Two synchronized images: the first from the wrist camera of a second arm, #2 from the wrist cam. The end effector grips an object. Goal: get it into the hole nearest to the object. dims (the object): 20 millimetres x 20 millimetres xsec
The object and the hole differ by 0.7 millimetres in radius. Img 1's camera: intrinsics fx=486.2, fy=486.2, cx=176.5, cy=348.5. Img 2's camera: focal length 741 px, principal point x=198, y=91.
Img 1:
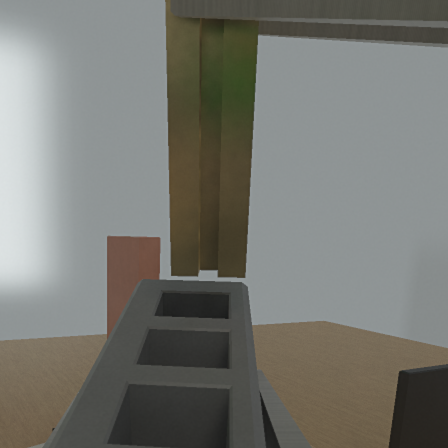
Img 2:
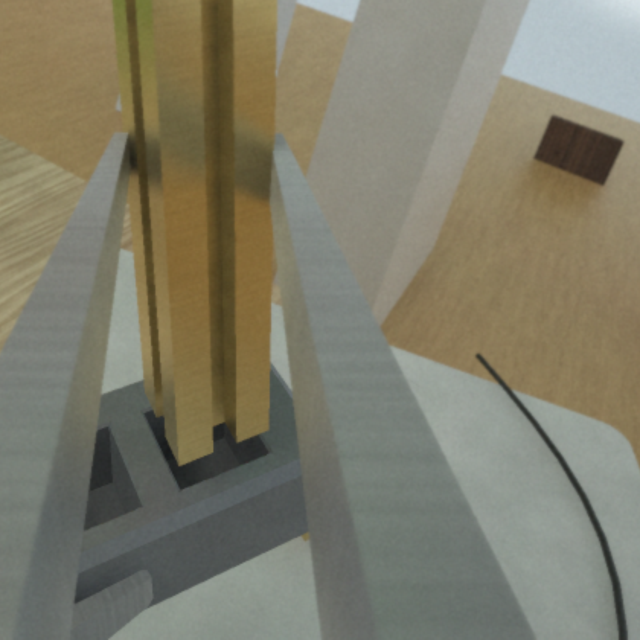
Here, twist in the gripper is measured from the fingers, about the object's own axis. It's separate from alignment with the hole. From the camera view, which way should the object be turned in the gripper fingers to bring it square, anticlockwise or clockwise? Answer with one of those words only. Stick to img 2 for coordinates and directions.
clockwise
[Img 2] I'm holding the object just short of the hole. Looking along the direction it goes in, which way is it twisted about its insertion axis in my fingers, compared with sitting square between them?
Counterclockwise
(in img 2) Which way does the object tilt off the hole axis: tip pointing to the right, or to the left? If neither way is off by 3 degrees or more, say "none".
none
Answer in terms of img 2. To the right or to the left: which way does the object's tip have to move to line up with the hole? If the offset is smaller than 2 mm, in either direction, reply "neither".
neither
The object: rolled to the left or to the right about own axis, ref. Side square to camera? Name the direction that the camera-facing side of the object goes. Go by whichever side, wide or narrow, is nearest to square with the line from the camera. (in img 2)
Right
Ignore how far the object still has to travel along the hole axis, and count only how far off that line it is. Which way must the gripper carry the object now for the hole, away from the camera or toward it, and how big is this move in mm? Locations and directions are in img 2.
Away from the camera, 5.2 mm.
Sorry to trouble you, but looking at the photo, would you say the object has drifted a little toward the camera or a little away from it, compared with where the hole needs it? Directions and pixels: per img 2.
toward
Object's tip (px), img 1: x=210, y=265
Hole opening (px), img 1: x=193, y=303
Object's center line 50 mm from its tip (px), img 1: x=213, y=63
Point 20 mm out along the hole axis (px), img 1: x=194, y=237
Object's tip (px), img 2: x=204, y=410
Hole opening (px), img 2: x=204, y=430
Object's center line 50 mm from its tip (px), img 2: x=198, y=217
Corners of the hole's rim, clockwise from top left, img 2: x=143, y=411, x=225, y=381, x=269, y=451, x=180, y=488
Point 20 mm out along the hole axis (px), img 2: x=205, y=365
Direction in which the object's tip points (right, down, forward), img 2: [0.03, 0.90, 0.44]
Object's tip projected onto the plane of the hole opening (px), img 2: x=204, y=450
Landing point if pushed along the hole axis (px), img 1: x=208, y=306
